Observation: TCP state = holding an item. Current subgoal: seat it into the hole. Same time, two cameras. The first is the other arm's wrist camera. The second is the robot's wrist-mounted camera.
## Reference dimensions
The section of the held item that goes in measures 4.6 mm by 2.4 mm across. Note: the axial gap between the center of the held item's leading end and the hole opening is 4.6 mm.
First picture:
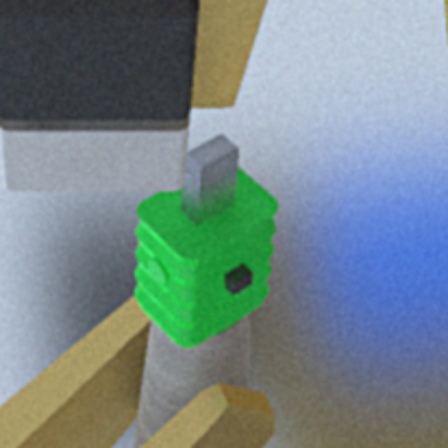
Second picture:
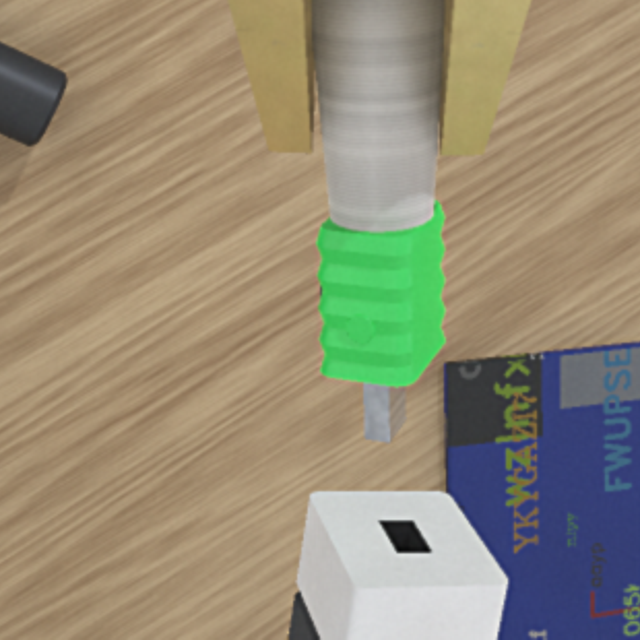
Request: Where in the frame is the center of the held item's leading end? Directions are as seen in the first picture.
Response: (211, 150)
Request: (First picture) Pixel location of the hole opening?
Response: (93, 127)
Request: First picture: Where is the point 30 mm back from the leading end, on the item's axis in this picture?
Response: (197, 357)
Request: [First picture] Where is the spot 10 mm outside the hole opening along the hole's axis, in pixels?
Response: (93, 191)
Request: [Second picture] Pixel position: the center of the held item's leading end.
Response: (385, 430)
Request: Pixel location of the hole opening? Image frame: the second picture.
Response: (405, 536)
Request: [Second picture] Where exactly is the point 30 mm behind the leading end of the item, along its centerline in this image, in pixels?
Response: (379, 115)
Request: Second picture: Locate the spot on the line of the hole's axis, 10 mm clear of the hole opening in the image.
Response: (423, 428)
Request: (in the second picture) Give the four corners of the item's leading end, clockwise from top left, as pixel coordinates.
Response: (381, 417), (406, 421), (389, 443), (364, 439)
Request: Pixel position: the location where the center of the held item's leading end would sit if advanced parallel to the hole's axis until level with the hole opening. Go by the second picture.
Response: (378, 476)
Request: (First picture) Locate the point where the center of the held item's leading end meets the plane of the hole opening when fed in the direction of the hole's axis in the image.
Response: (215, 119)
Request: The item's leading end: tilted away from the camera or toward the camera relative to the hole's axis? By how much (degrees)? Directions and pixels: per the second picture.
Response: away, 4°
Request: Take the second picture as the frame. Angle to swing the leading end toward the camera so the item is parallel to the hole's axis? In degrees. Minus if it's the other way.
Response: 4
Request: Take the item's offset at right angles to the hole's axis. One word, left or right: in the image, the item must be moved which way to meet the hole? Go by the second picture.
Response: right
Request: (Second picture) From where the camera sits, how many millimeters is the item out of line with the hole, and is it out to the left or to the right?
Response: 3 mm, to the left
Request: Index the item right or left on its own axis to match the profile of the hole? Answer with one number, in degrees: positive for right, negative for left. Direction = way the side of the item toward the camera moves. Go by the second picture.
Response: 37
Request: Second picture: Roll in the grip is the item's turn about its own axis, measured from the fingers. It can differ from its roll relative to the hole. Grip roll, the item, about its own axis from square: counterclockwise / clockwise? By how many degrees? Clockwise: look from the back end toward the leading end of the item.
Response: clockwise, 20°
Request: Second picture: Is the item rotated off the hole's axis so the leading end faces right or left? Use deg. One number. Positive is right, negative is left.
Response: 9
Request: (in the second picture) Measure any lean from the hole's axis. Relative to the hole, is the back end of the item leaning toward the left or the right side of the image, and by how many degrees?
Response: Toward the left side, 9 degrees
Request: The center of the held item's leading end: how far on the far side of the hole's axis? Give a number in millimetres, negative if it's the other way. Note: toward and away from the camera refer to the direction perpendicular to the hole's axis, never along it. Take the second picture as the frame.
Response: 10
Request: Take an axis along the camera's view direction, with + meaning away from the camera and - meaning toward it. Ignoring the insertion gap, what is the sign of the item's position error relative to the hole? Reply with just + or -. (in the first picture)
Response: +
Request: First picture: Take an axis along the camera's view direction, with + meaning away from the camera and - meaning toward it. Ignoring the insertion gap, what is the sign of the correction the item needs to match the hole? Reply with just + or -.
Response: -
